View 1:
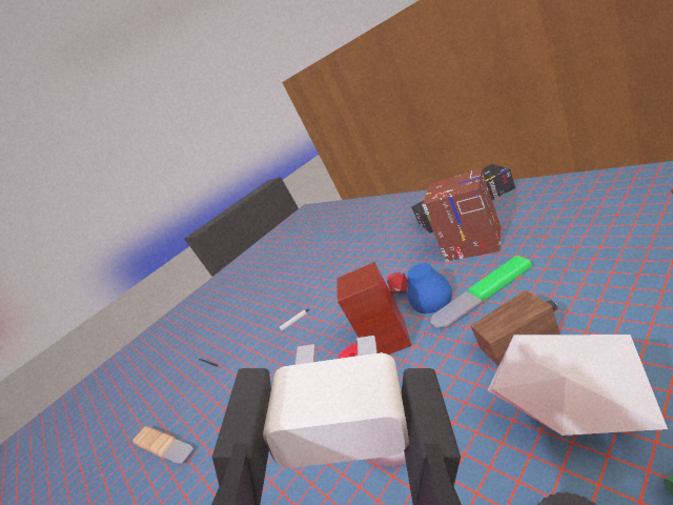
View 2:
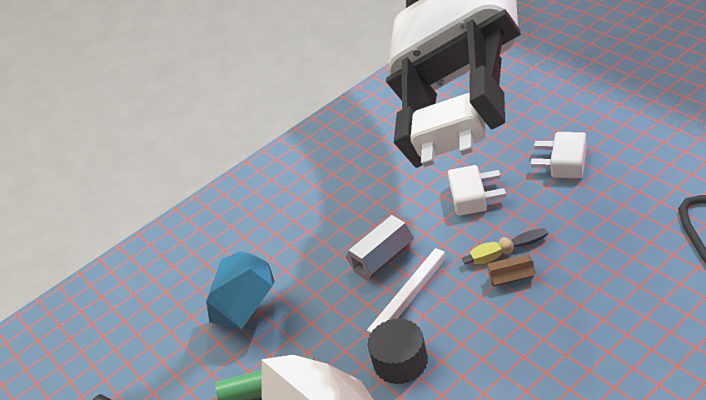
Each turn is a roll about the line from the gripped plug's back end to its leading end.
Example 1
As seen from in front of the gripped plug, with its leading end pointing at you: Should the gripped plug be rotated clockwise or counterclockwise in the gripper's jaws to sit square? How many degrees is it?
counterclockwise, 11 degrees
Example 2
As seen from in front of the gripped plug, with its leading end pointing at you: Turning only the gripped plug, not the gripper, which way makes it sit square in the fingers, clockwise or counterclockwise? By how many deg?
counterclockwise, 11 degrees
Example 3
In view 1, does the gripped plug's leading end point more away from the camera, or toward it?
away
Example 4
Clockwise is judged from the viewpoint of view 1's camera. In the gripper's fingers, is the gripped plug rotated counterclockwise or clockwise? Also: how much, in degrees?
counterclockwise, 11 degrees
